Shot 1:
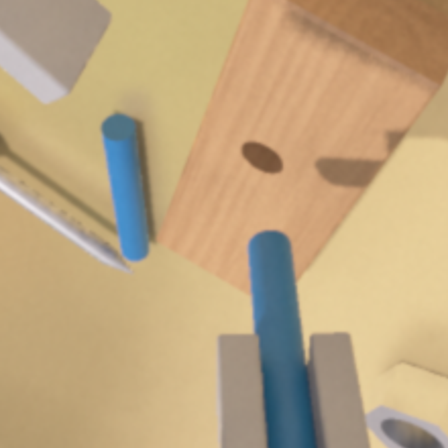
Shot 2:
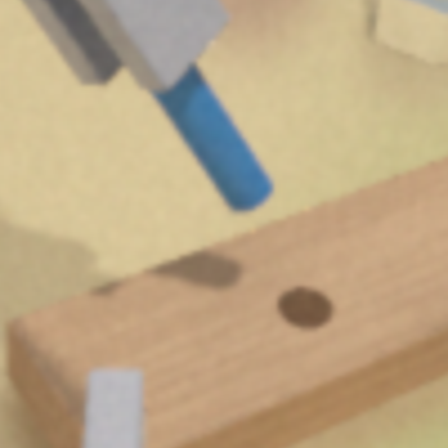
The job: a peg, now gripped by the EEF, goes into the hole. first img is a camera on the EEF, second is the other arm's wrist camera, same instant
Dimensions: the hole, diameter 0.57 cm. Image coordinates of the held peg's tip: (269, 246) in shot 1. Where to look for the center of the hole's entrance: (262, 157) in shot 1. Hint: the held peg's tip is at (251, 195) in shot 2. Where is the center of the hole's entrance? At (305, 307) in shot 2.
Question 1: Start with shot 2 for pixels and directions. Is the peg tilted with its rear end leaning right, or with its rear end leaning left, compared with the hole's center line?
Left

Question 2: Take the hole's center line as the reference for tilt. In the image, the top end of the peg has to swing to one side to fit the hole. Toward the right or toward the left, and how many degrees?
Toward the right, 34°

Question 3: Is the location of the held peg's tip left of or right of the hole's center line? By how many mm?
7.1 mm left

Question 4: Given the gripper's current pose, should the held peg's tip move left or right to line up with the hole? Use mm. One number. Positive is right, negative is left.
+7.1

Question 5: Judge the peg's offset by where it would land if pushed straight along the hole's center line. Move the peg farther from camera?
No

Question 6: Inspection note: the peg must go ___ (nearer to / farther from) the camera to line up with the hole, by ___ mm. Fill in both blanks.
Nearer to, 1.7 mm

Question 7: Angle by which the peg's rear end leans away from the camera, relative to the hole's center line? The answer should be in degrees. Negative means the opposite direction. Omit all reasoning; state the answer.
0
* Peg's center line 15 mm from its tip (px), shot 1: (279, 344)
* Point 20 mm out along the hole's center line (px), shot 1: (183, 288)
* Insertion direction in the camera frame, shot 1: [0.47, -0.75, 0.46]
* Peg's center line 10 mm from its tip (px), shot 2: (200, 119)
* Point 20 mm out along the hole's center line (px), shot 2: (334, 158)
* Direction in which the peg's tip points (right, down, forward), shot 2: [0.49, 0.70, 0.52]
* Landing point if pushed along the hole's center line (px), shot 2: (238, 283)
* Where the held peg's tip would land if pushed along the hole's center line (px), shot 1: (315, 166)
